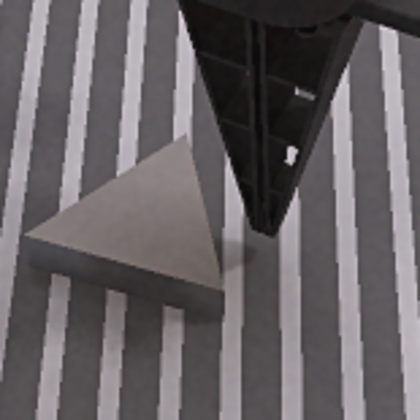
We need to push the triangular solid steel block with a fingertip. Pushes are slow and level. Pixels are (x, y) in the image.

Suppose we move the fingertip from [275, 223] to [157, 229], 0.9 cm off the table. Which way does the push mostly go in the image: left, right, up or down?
left

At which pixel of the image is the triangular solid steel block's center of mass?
[145, 233]

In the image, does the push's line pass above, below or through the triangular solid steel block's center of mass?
Through it

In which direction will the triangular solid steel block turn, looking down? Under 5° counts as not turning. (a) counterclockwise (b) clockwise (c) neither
c
